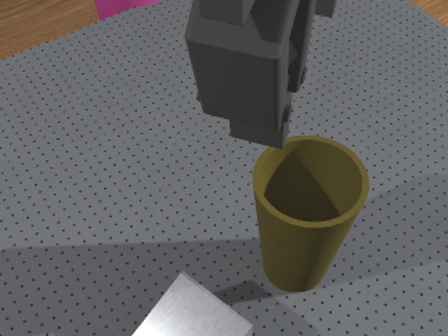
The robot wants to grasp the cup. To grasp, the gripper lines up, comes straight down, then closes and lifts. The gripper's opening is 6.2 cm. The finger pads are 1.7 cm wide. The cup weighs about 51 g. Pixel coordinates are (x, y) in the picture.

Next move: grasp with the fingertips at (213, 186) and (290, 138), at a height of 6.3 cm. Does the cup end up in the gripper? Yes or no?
No
